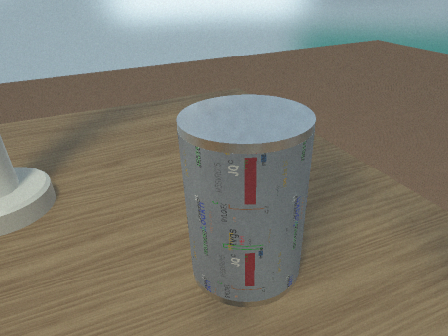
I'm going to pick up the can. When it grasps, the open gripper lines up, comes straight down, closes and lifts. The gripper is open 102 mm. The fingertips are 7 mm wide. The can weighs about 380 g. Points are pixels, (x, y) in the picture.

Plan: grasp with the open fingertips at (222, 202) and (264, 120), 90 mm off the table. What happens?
It's held firmly, and lifts cleanly.
